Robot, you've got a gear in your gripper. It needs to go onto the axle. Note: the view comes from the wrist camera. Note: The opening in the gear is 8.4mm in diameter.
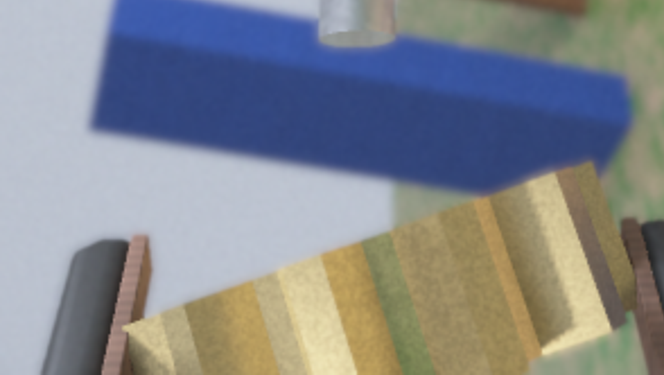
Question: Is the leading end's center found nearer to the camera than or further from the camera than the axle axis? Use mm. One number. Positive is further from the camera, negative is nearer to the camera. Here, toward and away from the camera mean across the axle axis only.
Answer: 3.4
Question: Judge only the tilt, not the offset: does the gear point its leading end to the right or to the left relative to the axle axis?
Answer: left
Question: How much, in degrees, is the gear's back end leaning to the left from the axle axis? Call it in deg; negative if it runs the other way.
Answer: -17
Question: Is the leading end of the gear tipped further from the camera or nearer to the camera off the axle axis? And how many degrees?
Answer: nearer, 4°
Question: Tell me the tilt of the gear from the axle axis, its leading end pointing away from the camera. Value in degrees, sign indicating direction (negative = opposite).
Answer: -4
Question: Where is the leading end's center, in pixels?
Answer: (361,242)
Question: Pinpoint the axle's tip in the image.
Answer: (357,39)
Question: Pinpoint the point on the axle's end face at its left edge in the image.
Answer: (318,40)
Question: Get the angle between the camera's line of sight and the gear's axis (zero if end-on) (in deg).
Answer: 89°
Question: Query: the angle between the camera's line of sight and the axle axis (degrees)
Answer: 77°
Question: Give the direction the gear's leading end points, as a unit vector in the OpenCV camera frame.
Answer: [-0.32, -0.91, 0.27]
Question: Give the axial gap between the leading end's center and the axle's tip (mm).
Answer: 19.7 mm
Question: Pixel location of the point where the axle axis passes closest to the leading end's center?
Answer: (361,239)
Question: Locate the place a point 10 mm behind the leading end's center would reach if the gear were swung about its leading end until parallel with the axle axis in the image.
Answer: (363,349)
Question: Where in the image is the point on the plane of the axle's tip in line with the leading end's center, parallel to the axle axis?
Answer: (357,46)
